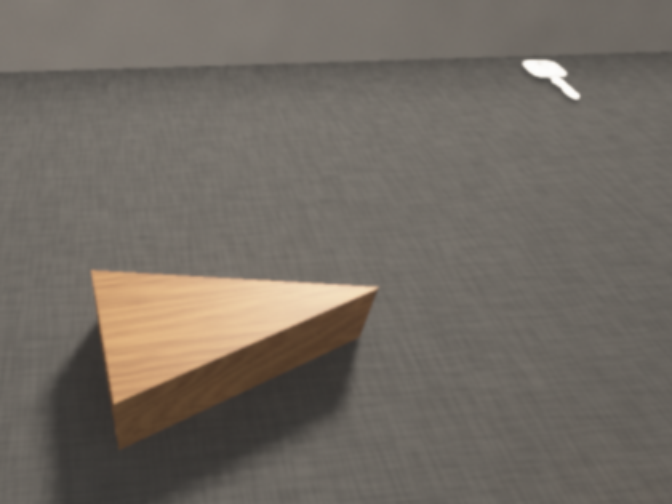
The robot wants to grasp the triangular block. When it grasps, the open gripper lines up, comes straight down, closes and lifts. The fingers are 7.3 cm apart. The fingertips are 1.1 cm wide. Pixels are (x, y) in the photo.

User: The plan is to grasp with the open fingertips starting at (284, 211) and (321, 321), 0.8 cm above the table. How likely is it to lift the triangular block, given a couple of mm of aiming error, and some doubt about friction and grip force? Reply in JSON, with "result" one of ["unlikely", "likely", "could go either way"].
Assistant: {"result": "unlikely"}
